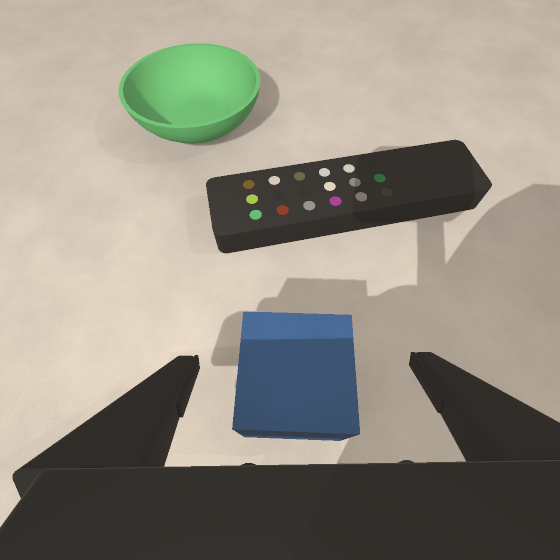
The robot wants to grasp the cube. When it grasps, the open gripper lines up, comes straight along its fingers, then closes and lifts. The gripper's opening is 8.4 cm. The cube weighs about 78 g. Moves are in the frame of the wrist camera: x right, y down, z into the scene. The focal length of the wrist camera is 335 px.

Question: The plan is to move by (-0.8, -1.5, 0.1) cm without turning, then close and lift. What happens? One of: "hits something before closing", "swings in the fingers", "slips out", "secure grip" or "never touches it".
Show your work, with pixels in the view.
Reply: Open fingertips: (180, 324) and (389, 321)
Their height above the table: 4.4 cm
Way in: clear.
The fingers overlap it by 0.4 cm from their tips.
Width at the pads: 4.3 cm
Once gripped, the pads press on it head-on.
Weight: about 78 g
Center of mass: (294, 379)
The pads can hold that.
Answer: secure grip

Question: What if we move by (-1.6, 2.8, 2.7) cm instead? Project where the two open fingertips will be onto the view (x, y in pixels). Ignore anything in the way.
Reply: (179, 405) and (354, 402)

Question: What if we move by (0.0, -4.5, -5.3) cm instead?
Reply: (145, 228) and (495, 223)

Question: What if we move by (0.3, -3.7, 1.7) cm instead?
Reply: (214, 269) and (400, 267)

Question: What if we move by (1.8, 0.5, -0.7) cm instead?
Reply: (241, 378) and (462, 375)

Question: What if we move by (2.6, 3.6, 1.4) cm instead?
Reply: (266, 435) and (456, 432)

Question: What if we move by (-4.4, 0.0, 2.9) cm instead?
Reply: (122, 346) and (295, 344)

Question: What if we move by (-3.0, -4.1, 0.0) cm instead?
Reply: (123, 258) and (333, 255)

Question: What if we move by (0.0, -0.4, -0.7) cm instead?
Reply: (195, 354) and (416, 351)
